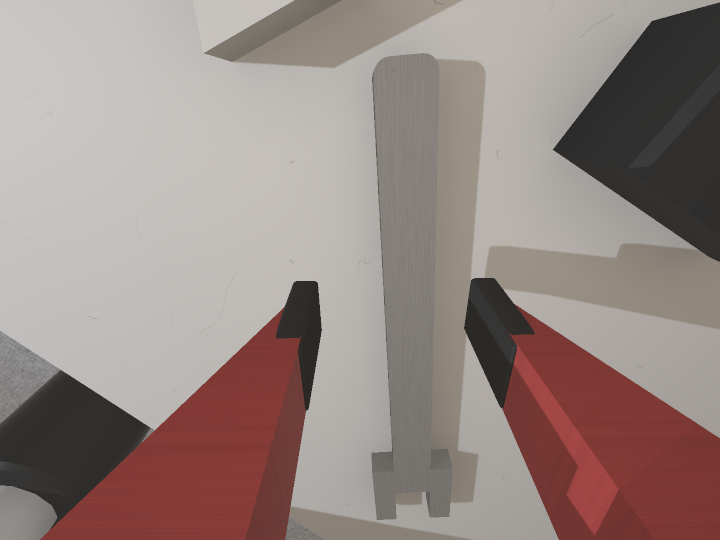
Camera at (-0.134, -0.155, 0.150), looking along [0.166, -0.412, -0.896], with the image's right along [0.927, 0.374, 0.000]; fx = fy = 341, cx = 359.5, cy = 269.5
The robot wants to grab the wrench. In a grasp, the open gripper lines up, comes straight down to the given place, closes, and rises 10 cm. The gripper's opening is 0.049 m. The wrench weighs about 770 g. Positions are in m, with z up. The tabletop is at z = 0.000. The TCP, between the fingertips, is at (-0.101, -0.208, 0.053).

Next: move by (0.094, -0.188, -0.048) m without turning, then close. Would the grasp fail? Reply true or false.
true

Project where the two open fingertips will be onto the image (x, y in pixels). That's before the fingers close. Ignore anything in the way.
(365, 514) and (432, 513)

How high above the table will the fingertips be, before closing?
0.006 m

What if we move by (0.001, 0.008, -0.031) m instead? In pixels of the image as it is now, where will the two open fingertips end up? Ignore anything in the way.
(336, 249) and (456, 247)
